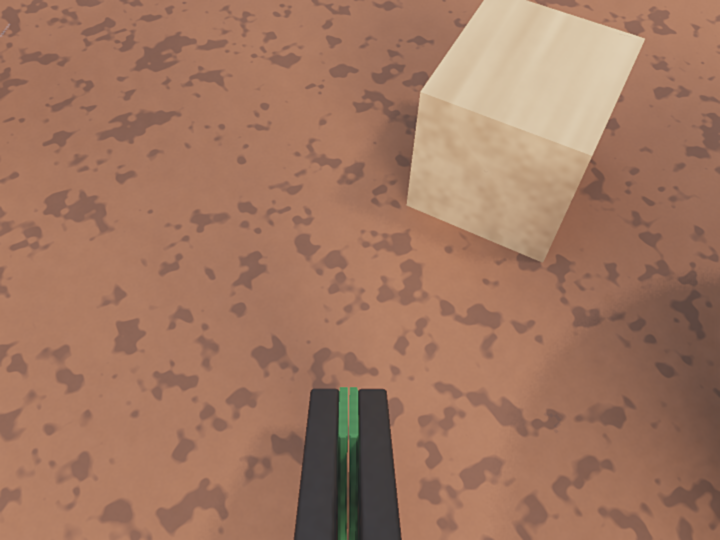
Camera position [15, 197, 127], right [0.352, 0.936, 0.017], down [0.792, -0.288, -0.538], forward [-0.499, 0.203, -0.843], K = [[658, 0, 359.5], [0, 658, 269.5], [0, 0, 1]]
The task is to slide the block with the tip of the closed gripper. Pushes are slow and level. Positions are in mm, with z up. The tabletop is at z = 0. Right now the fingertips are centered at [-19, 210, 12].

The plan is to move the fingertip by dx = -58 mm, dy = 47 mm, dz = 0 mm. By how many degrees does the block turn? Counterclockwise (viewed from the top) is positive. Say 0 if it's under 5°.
-29

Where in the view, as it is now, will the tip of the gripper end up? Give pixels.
[451, 145]

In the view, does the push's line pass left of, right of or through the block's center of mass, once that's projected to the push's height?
Left of it

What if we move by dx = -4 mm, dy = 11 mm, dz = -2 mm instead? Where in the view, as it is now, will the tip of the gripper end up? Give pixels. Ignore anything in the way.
[398, 404]

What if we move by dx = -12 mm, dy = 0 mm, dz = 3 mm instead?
[325, 373]

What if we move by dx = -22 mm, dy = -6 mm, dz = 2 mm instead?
[277, 342]

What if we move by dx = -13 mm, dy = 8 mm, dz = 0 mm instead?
[364, 361]

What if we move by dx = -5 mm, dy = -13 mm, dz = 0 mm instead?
[270, 441]
